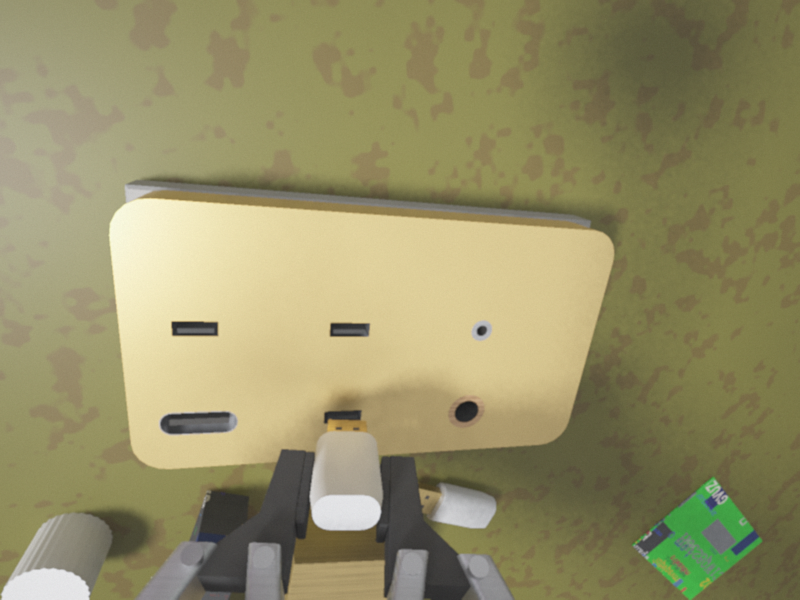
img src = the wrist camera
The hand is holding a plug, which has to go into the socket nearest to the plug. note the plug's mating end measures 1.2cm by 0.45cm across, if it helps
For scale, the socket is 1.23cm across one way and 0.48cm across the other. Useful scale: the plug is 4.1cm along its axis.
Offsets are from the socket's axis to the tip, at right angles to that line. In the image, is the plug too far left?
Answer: No

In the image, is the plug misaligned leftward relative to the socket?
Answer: No

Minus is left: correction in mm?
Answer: -0.7 mm

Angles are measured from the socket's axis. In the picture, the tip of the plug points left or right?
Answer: right

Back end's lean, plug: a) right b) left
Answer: b

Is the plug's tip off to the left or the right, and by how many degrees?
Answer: The right, 6°

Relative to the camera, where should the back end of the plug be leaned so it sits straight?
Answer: Away from the camera
